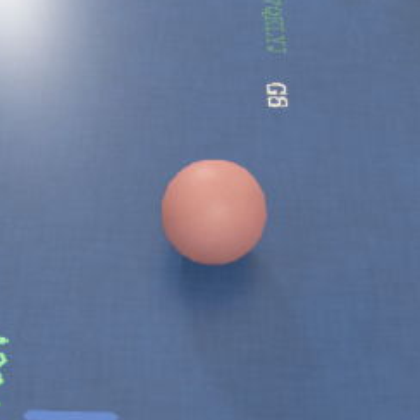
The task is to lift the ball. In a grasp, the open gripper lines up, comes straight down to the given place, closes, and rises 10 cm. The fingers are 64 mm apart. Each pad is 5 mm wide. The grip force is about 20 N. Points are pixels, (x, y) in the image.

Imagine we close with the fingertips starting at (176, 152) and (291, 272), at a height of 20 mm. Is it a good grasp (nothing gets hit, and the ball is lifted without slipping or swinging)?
Yes.
